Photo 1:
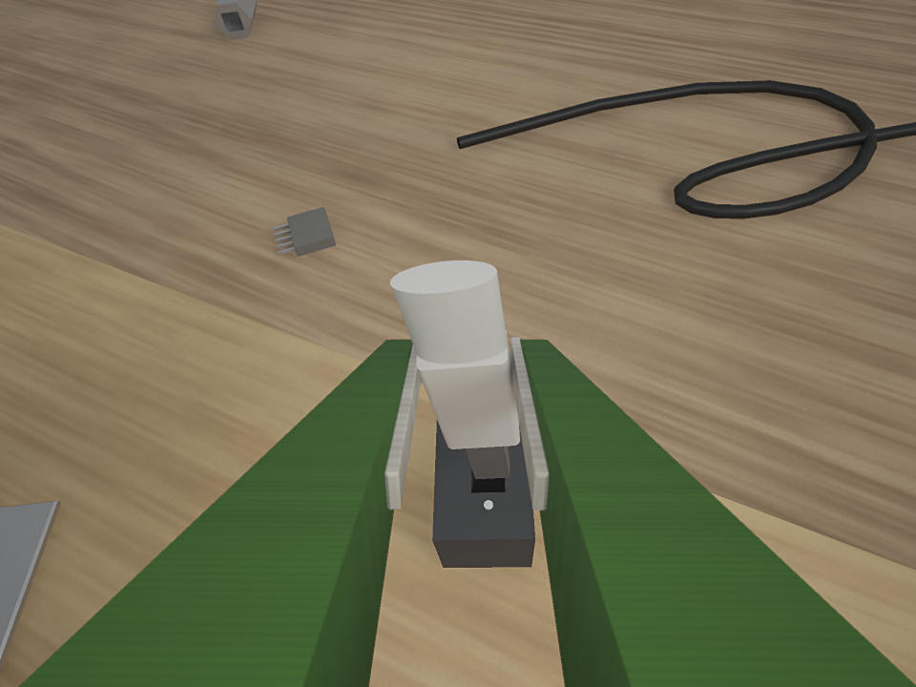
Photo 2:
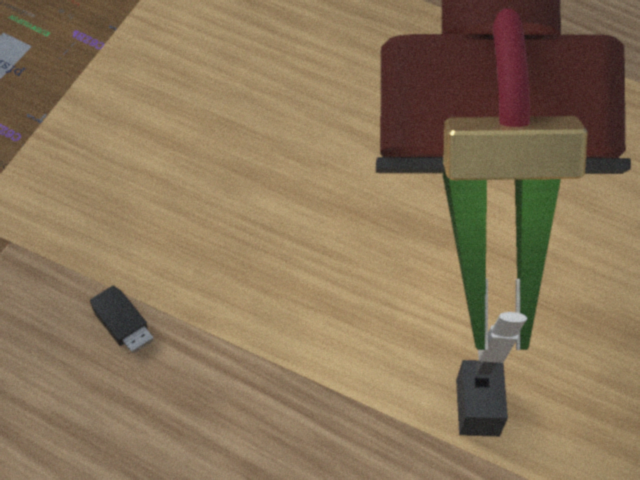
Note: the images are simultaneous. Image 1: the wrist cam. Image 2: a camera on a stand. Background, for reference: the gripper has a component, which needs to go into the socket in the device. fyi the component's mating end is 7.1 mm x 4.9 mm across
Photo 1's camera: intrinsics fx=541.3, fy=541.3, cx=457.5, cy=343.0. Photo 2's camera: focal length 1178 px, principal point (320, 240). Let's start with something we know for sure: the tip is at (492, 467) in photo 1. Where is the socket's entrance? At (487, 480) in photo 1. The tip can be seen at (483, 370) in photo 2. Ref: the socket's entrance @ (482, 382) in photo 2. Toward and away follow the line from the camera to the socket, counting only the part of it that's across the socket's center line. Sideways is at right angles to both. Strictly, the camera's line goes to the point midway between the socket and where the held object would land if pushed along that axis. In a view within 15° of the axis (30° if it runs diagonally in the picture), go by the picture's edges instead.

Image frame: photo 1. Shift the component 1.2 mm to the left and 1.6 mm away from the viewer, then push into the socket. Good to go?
No. Swing the component's back end 5° to the right, pivoting on its tip. Then make that move, and slide it straight in.
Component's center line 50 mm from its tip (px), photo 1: (453, 316)
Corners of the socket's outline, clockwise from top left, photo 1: (471, 469), (504, 468), (505, 491), (471, 492)
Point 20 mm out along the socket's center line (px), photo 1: (484, 441)
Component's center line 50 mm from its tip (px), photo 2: (508, 324)
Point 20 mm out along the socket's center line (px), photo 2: (488, 365)
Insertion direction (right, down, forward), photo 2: [-0.05, 0.55, 0.84]
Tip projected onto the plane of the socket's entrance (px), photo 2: (479, 380)
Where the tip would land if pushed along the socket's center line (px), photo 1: (493, 486)
